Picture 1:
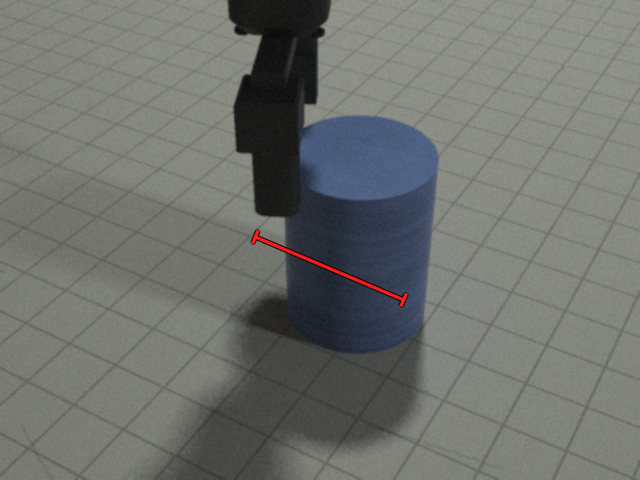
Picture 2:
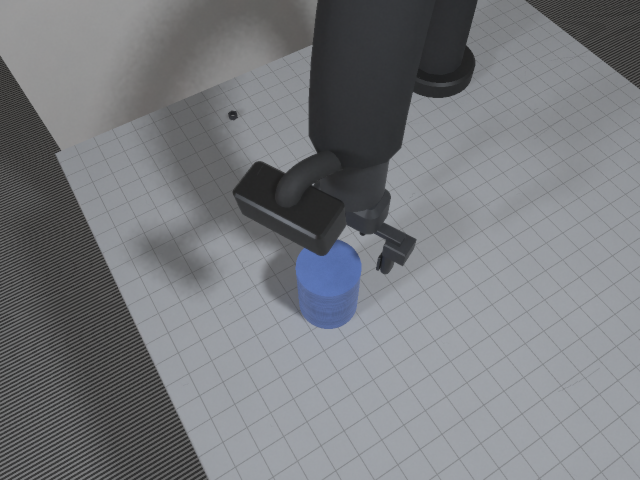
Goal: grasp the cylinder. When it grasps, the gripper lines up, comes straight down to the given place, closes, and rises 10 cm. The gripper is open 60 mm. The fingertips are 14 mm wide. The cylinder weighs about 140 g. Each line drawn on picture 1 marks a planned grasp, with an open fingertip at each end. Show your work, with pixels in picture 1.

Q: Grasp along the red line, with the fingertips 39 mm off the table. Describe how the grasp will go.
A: Open fingertips: (255, 236) and (403, 299)
Way in: clear.
The fingers overlap it by 29 mm from their tips.
They only catch its edge, so the first finger pushes it aside.
Answer: A finger catches its edge, and pushes it aside.
